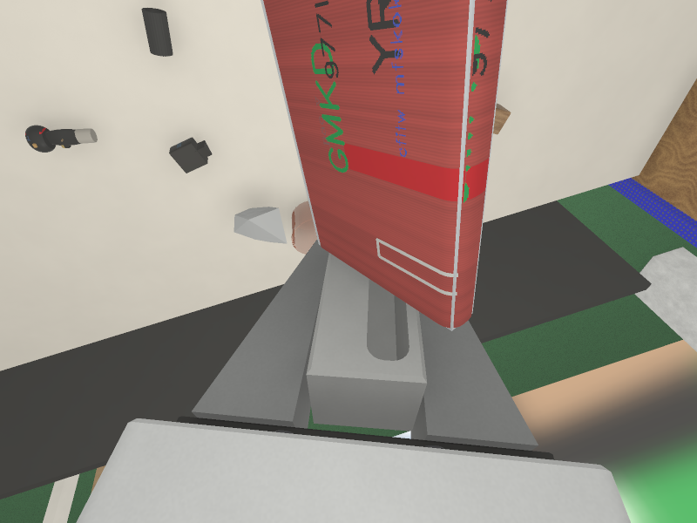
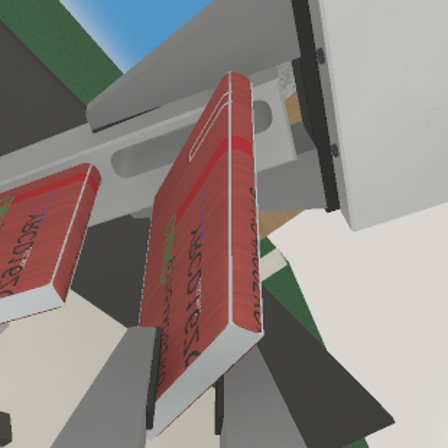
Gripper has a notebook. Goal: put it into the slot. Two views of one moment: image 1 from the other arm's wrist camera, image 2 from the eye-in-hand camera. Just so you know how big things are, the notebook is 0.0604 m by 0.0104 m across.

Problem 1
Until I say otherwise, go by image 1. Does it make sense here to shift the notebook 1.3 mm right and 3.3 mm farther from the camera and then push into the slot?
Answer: Not yet. Tilt the notebook's rear end 9.1 degrees right and 3.1 degrees closer to the camera, pivoting on its tip. Twist it 43.0 degrees clockwise, as seen from its rear end. Then make that move, and slide it straight in.
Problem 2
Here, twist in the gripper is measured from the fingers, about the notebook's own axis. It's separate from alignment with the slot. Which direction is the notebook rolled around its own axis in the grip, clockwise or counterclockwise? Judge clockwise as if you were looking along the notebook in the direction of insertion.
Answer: Clockwise
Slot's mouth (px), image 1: [386, 278]
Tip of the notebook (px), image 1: [383, 273]
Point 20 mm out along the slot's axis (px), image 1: [392, 228]
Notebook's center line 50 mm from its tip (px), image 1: [364, 100]
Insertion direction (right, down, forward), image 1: [0.00, 0.75, 0.66]
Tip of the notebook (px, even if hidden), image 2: [197, 148]
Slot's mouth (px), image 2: [188, 141]
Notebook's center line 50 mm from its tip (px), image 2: [192, 245]
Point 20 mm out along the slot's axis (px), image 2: [186, 166]
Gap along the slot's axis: 5.0 mm
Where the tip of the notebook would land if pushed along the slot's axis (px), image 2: [198, 142]
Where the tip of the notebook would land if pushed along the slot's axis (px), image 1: [381, 284]
